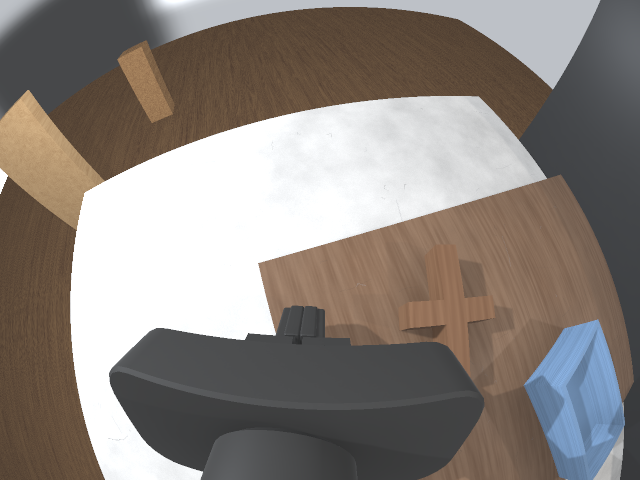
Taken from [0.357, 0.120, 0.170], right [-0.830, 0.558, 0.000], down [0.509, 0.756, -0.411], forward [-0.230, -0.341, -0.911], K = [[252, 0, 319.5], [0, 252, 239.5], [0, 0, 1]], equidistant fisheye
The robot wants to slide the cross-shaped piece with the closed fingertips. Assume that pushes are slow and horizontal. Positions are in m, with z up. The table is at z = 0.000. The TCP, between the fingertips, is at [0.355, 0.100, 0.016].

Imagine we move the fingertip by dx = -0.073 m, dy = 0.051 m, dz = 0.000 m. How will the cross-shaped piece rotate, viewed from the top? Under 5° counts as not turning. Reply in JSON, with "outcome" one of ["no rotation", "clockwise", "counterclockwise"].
{"outcome": "no rotation"}

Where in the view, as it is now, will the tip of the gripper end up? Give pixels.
[441, 313]

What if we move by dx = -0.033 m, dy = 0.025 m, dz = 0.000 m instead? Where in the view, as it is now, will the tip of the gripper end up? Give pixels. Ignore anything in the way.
[371, 320]

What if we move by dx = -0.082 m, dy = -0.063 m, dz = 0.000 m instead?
[350, 183]

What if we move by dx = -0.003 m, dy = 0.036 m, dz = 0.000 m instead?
[341, 363]

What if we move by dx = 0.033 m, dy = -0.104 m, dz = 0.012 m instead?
[188, 212]

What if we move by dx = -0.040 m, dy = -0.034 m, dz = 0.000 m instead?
[327, 240]

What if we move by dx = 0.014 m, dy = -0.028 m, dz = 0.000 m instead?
[261, 291]
